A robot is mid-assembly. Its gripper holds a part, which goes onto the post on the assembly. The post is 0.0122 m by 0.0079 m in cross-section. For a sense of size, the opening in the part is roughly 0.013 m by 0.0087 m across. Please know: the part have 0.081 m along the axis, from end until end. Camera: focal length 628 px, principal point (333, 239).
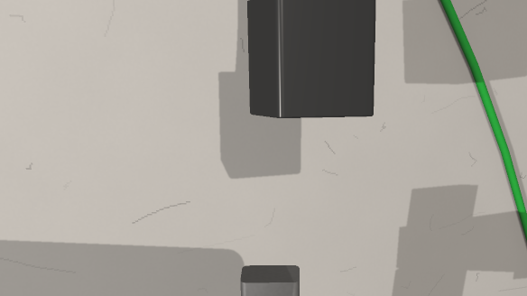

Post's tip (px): (270, 273)
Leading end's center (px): (310, 115)
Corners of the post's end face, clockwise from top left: (242, 265), (299, 265), (299, 282), (239, 282)
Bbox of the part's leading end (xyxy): [248, 112, 375, 118]
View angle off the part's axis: 87°
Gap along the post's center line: 31.2 mm
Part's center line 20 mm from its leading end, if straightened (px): (311, 11)
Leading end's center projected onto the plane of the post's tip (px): (309, 253)
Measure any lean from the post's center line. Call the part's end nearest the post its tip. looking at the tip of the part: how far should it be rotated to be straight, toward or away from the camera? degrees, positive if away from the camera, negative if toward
+10°
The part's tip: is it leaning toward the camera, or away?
toward
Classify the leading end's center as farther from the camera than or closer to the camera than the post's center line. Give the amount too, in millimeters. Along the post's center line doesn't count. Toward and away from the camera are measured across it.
Farther, 10.0 mm
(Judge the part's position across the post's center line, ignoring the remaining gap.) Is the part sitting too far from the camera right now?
Yes
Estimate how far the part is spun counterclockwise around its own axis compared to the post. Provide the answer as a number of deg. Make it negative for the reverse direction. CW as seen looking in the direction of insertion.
+23
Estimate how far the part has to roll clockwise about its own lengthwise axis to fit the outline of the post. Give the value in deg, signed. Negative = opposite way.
+23
